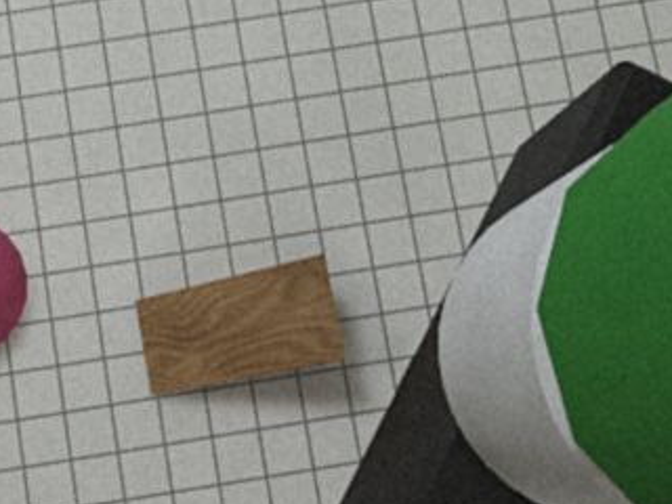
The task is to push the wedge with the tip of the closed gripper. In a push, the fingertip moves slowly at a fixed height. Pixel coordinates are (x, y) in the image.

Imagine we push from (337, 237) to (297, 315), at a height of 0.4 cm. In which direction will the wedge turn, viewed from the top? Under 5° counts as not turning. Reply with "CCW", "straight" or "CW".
CW
